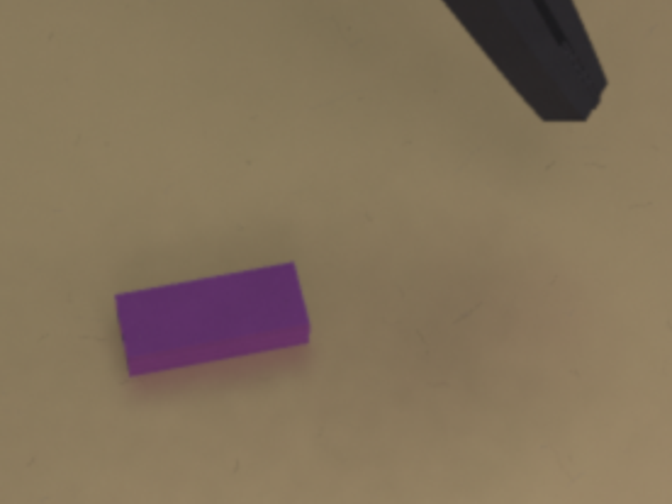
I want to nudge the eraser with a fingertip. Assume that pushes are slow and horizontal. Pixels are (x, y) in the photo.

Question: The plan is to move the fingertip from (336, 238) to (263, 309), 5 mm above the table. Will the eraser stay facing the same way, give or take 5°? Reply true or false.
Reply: false
